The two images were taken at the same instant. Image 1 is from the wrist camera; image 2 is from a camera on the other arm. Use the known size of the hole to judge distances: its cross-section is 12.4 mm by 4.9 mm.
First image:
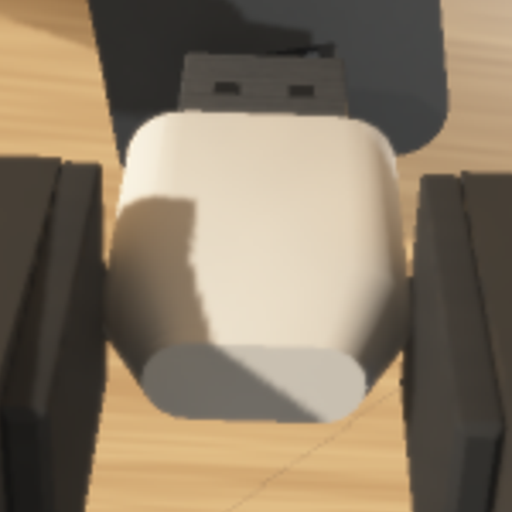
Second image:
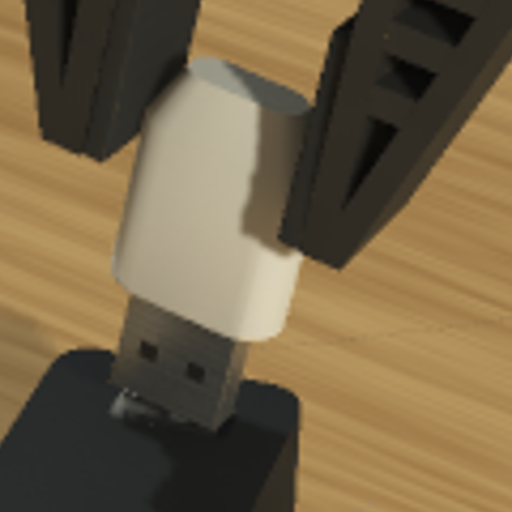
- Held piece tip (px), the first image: [264, 81]
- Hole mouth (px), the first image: [261, 84]
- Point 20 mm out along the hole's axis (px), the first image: [302, 195]
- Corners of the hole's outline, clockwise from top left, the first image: [177, 69], [336, 41], [343, 99], [187, 127]
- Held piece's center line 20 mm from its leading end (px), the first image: [259, 224]
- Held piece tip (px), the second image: [170, 399]
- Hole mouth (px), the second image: [174, 413]
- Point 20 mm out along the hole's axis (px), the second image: [179, 246]
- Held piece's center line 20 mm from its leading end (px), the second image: [212, 231]
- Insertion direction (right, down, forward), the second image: [-0.07, 0.84, 0.54]
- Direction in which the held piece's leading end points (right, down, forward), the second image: [-0.25, 0.83, 0.49]
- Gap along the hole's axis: 2.6 mm
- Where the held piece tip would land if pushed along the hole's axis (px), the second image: [169, 420]
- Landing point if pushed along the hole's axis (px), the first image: [260, 68]
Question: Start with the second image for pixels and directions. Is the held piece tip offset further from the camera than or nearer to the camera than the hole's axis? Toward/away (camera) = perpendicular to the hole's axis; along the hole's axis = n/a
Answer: Nearer
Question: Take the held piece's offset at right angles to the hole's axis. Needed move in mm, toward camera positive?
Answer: -1.3 mm
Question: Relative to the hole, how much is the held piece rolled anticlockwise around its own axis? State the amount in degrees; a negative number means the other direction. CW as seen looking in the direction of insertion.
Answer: -9
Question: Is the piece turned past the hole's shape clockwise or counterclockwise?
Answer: clockwise
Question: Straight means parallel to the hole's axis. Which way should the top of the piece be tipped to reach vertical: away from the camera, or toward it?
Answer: toward
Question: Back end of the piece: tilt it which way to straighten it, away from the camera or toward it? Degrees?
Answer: Toward the camera, 2°
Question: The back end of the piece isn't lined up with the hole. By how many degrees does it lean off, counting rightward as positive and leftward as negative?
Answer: +10°
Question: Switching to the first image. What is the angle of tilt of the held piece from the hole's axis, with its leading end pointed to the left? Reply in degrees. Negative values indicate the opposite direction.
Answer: -10
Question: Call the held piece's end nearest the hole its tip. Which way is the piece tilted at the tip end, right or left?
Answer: Right
